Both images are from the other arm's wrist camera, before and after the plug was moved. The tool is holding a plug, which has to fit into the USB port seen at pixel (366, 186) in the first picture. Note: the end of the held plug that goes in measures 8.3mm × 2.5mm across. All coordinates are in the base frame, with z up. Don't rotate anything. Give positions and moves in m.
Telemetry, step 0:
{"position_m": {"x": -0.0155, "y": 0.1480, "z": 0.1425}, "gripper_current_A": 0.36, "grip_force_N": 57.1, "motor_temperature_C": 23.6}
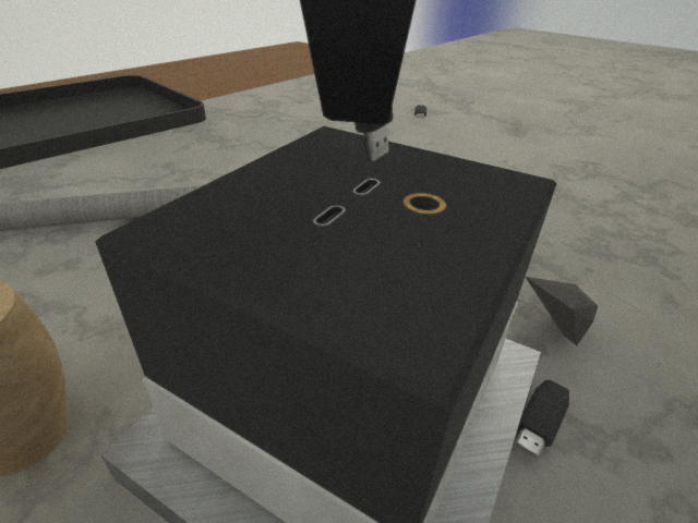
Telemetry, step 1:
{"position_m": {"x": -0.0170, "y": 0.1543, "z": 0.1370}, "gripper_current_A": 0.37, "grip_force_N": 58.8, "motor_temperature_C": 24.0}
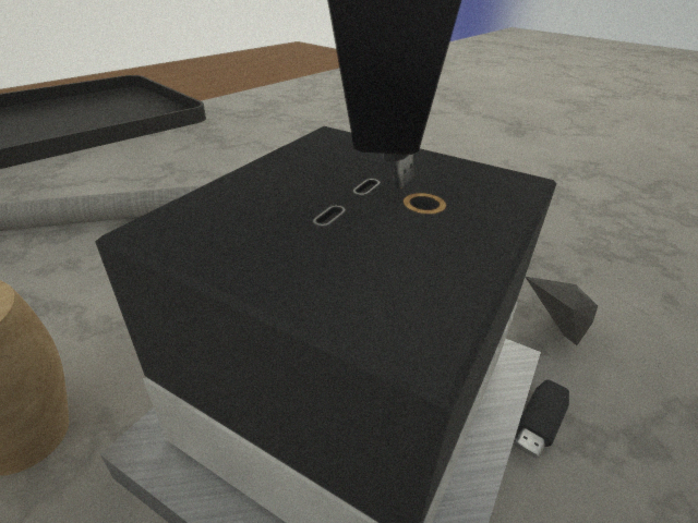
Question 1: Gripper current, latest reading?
0.37 A

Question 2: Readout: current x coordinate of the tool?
-0.0170 m

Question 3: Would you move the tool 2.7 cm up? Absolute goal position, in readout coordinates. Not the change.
{"x": -0.0170, "y": 0.1543, "z": 0.1640}
